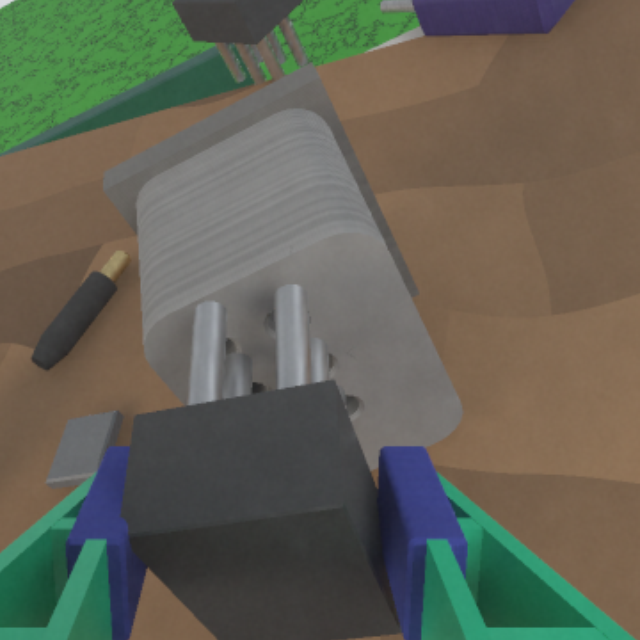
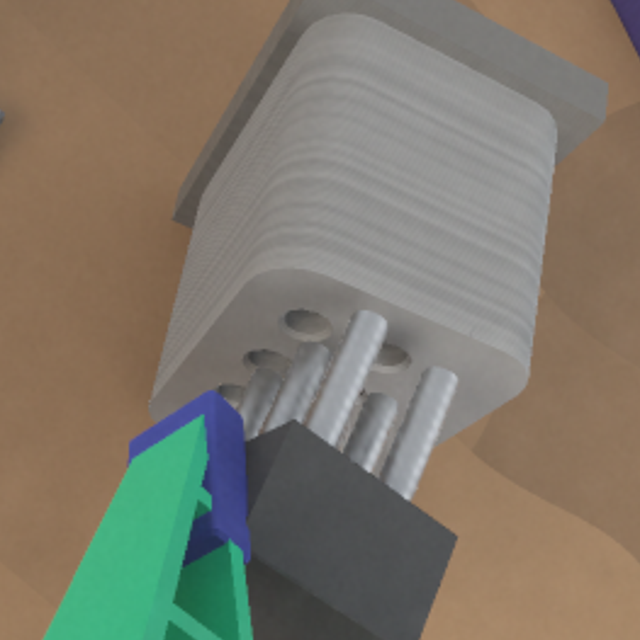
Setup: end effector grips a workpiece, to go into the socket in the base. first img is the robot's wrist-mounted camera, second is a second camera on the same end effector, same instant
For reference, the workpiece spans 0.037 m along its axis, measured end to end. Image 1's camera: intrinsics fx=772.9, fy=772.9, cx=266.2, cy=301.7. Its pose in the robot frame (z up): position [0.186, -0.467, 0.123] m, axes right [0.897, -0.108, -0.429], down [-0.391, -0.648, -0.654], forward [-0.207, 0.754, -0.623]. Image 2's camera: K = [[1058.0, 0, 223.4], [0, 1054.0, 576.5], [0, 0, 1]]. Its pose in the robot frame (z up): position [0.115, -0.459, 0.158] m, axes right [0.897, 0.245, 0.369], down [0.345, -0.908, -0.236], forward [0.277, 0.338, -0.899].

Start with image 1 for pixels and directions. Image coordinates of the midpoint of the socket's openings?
[284, 383]

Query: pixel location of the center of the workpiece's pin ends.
[274, 355]

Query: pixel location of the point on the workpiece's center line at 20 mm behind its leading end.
[275, 469]

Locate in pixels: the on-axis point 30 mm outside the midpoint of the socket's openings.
[322, 538]

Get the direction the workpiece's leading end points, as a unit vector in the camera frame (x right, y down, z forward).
[0.00, -0.73, 0.68]

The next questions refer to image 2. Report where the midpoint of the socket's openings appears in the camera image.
[305, 378]

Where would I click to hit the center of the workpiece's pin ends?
[349, 378]

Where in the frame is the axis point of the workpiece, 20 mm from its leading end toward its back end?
[294, 503]

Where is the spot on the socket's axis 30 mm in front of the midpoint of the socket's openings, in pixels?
[267, 572]

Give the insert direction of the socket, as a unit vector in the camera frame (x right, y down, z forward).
[0.20, -0.93, 0.32]

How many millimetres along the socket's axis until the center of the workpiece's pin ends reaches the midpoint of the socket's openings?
3.8 mm

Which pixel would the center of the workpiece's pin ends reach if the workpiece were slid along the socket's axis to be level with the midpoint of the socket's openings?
[354, 353]

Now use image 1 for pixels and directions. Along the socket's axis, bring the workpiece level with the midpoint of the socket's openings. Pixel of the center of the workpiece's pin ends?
[270, 338]

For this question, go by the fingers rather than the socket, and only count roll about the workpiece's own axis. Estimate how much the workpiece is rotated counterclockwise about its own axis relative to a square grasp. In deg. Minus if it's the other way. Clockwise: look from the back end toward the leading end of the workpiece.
17

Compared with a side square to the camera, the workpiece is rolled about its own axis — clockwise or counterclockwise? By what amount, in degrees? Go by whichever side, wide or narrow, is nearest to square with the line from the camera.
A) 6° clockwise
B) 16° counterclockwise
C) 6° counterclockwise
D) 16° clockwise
B

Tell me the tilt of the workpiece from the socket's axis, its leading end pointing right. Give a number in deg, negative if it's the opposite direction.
10

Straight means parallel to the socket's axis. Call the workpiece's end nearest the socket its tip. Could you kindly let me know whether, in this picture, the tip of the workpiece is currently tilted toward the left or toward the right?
The tip is tilted toward the right.

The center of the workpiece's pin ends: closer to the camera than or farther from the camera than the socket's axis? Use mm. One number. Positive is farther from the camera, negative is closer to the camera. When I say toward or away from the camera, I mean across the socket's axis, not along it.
-10.6

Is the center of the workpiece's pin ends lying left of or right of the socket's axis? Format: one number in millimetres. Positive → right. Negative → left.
-0.5

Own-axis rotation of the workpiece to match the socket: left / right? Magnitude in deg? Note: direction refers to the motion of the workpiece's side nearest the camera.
8° left

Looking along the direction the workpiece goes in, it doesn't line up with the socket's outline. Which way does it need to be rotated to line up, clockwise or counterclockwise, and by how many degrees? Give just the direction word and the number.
counterclockwise 8

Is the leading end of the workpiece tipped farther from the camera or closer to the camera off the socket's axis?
closer
